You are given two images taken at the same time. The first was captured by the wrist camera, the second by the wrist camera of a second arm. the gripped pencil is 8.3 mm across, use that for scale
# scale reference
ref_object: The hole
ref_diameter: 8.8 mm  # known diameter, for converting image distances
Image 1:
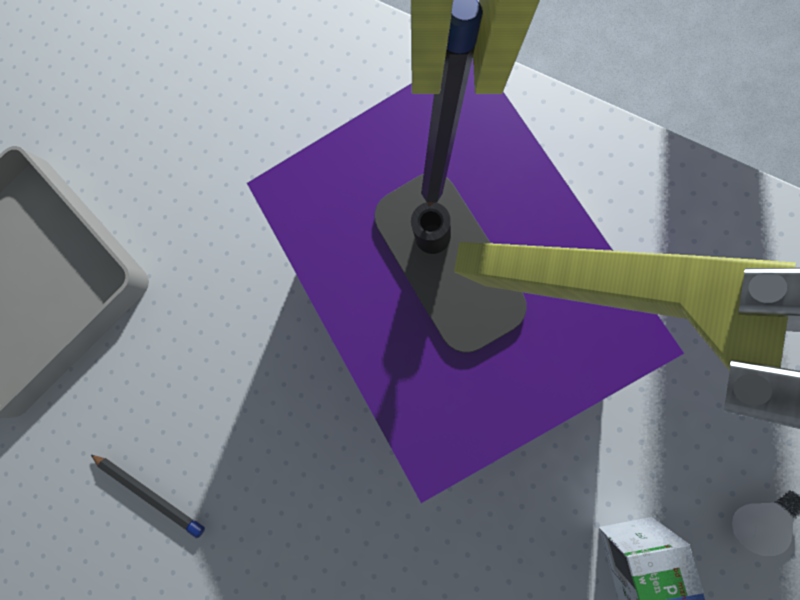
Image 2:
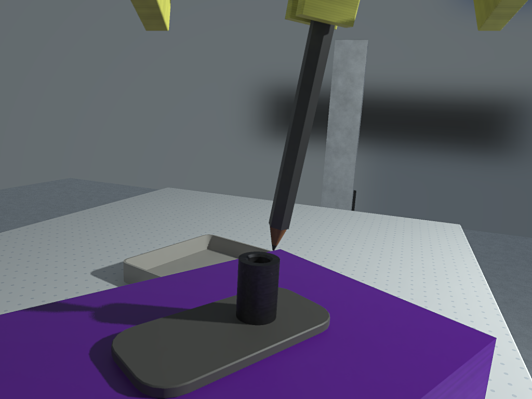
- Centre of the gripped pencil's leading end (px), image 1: (429, 205)
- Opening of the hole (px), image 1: (430, 220)
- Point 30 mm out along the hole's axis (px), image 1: (426, 194)
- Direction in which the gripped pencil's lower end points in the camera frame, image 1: [0.00, 0.25, 0.97]
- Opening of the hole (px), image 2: (259, 258)
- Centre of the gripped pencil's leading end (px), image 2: (273, 250)
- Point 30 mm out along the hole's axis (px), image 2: (263, 181)
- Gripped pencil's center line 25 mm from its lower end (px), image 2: (286, 188)
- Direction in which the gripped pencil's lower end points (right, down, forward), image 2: [-0.19, 0.93, 0.30]
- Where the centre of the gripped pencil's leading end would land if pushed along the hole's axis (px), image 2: (272, 258)
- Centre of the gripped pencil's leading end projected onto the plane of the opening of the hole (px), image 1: (430, 208)
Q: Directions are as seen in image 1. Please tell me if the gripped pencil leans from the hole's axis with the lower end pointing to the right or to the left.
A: Left
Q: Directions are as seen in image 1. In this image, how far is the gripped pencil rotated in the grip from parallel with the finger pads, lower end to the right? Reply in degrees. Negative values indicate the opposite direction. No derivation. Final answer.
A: 0
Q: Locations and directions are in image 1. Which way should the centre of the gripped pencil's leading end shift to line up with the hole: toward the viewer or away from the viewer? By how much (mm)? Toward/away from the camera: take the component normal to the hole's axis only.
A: Toward, 5 mm
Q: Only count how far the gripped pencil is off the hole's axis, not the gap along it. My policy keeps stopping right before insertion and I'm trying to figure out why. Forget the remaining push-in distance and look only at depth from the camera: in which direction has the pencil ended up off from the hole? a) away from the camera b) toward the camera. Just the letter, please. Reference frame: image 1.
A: a
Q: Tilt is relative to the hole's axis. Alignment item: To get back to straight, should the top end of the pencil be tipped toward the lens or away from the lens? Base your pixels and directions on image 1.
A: The top end should be tipped 6° toward the lens.
